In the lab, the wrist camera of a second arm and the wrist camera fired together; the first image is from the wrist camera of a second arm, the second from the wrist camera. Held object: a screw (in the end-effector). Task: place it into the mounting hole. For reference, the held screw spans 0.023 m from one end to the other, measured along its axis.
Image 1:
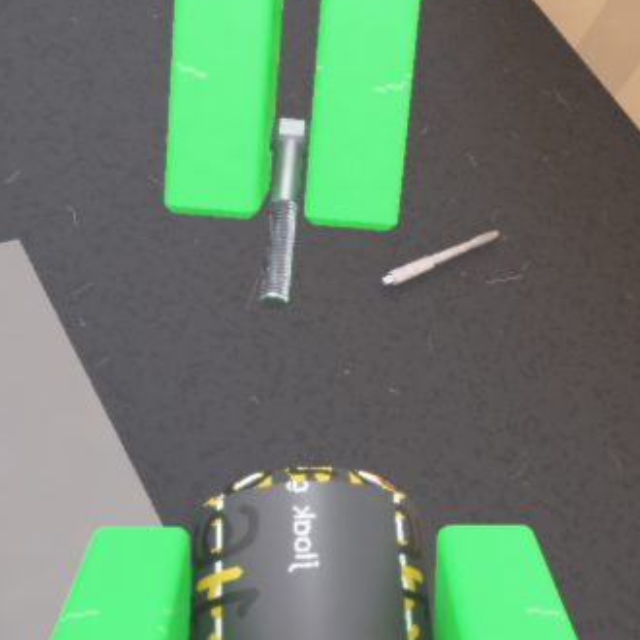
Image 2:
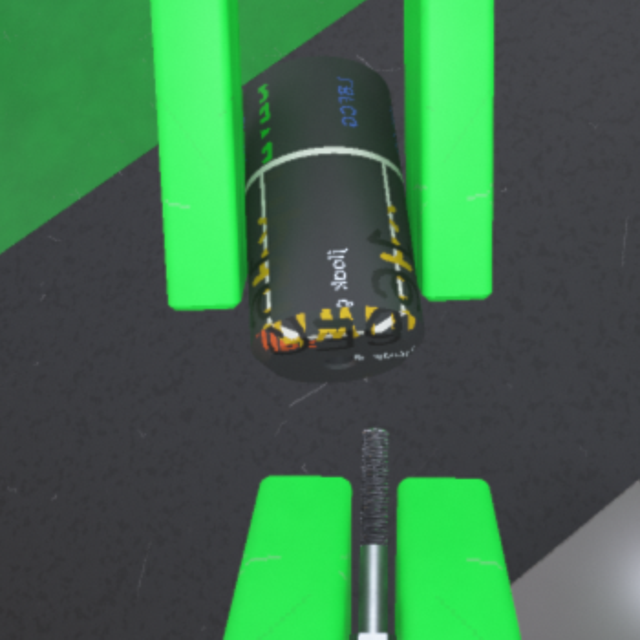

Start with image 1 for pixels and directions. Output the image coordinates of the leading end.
[273, 302]
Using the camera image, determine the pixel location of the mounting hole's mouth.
[304, 506]
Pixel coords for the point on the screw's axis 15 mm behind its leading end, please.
[286, 185]
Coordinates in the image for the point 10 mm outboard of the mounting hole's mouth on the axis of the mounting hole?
[300, 419]
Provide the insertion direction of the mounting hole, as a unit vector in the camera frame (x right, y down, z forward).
[0.05, 0.83, -0.56]
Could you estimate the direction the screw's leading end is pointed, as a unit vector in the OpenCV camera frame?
[-0.07, 0.82, -0.56]
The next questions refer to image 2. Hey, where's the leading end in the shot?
[375, 432]
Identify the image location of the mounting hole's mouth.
[340, 362]
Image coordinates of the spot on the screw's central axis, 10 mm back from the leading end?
[374, 526]
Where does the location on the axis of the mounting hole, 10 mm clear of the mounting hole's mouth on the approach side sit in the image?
[346, 435]
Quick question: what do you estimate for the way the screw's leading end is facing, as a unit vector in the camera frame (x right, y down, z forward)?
[0.01, -0.86, 0.51]
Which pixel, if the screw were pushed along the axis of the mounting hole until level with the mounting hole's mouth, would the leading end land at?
[361, 308]
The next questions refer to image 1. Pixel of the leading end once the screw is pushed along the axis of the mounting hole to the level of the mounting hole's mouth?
[277, 443]
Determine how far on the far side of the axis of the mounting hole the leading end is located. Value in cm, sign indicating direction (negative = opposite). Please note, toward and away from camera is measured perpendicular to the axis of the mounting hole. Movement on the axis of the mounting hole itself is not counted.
-1.7
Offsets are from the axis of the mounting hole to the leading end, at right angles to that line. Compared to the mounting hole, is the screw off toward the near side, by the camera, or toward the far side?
Toward the near side, 17 mm.
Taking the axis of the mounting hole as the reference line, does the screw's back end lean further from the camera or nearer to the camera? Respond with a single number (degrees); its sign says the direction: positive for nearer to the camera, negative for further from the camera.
0
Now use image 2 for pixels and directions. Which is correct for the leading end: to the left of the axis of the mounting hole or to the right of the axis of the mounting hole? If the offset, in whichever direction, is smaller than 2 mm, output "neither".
right
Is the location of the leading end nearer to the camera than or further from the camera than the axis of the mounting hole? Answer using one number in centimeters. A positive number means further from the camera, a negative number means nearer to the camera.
-1.7
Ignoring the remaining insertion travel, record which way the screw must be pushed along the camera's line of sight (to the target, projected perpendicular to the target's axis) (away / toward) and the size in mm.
Away, 17 mm
